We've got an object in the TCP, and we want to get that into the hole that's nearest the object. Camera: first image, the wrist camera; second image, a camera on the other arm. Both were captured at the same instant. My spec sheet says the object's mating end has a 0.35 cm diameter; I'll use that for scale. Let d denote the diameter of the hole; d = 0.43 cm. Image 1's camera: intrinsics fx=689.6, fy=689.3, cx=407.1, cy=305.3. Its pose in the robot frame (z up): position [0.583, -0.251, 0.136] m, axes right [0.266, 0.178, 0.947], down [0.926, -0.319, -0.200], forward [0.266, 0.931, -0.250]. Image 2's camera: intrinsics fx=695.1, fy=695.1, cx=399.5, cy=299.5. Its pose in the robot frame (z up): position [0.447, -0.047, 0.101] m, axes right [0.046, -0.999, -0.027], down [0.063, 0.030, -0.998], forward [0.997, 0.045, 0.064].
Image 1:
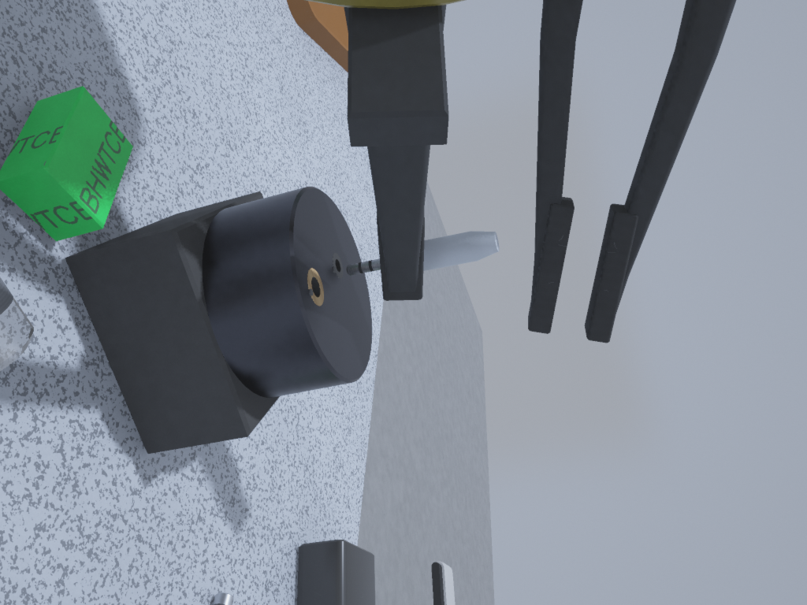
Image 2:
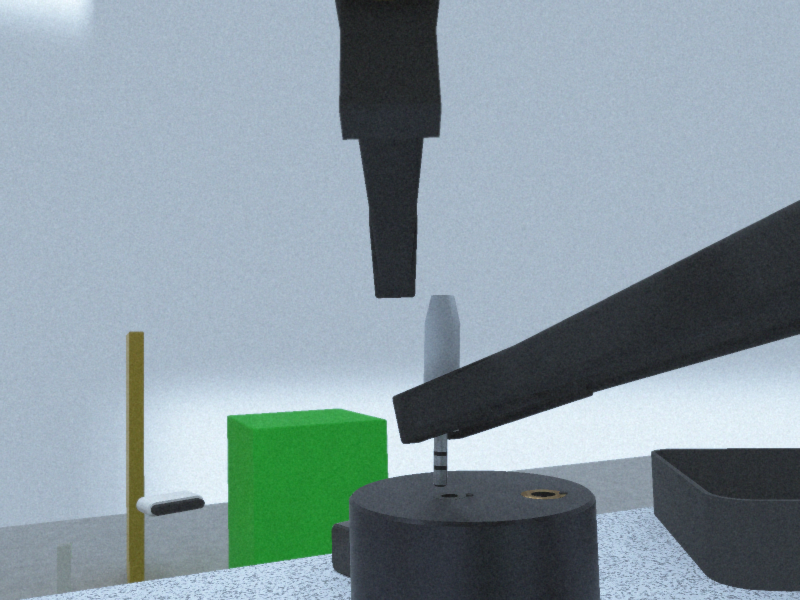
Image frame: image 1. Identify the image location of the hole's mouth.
(337, 265)
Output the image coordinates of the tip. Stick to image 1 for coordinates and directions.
(347, 270)
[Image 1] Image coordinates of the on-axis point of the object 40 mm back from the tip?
(470, 246)
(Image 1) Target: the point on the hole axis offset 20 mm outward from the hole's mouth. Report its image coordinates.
(398, 251)
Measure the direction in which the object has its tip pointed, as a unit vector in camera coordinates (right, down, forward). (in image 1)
[-0.94, 0.16, 0.28]
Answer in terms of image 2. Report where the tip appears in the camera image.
(440, 486)
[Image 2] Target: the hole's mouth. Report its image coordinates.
(449, 496)
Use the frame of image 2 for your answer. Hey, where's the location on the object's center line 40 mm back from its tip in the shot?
(442, 327)
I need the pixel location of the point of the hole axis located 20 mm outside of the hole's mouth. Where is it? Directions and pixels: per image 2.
(447, 414)
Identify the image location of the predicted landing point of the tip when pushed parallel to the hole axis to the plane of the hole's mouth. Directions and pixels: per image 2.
(440, 493)
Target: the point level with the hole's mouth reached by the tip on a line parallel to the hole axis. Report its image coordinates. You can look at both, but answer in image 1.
(342, 271)
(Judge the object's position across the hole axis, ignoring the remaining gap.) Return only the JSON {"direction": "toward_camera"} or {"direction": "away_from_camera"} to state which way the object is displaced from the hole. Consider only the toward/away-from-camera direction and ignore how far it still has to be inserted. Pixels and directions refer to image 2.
{"direction": "away_from_camera"}
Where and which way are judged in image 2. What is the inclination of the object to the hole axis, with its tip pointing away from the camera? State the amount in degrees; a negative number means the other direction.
-1
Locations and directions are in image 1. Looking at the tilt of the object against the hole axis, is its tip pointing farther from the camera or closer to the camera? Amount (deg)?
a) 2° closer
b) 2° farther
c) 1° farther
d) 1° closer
b
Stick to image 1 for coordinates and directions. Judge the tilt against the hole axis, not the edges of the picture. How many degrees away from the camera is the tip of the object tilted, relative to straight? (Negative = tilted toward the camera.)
2°
